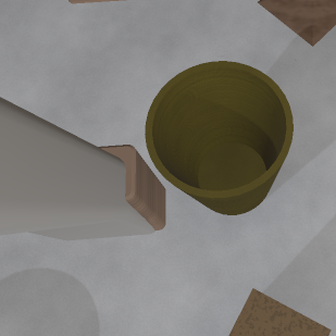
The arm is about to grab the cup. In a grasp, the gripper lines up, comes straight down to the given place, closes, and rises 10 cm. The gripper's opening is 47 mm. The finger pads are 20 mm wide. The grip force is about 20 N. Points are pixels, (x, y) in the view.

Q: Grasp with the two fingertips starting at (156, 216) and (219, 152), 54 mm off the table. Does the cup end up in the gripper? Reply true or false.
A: true
